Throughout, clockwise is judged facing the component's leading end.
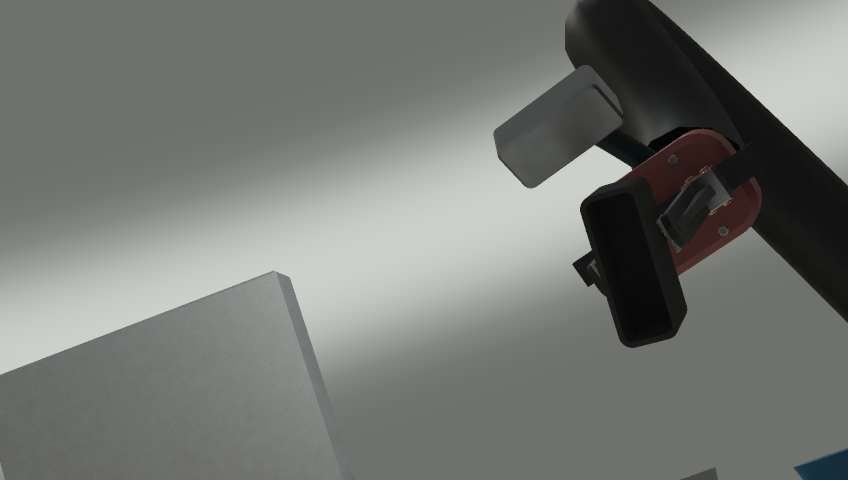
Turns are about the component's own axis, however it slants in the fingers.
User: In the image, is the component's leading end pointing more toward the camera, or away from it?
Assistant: toward
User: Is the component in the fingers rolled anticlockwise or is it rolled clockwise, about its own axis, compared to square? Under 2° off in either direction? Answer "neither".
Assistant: clockwise
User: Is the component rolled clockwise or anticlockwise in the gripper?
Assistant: clockwise
